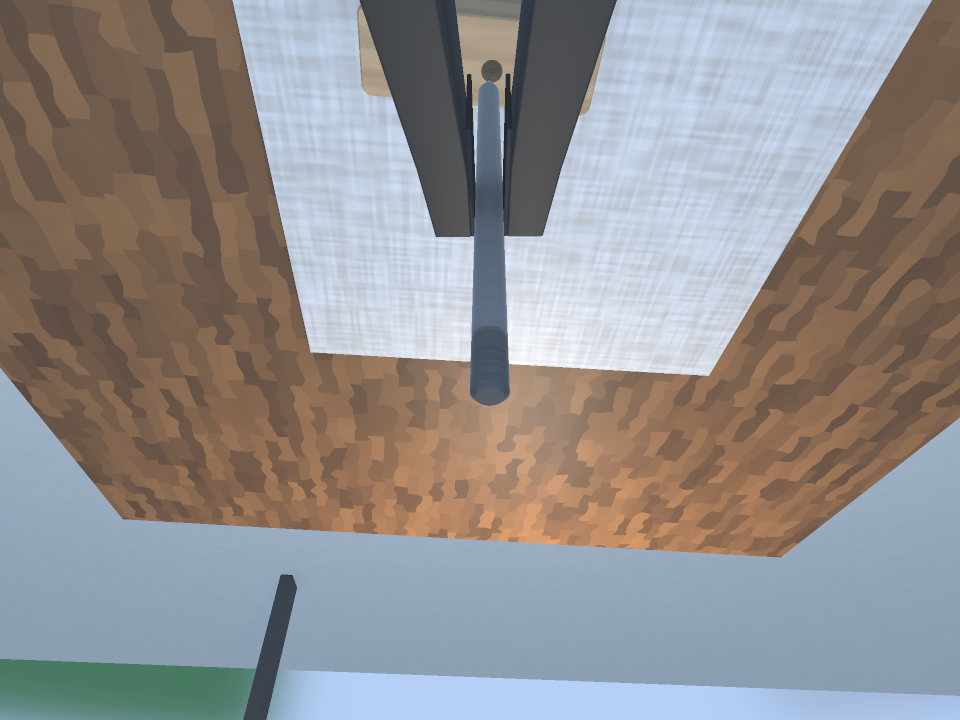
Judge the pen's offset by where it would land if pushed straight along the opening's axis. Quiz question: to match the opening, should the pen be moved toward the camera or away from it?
Away from it
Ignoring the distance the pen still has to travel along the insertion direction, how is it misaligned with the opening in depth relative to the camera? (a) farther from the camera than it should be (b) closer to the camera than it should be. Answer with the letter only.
b
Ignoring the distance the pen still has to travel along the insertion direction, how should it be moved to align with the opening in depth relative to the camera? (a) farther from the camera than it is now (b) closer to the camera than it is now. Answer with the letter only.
a
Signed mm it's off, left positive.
1 mm
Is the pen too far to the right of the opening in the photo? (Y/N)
N
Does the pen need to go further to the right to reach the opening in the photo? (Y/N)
Y
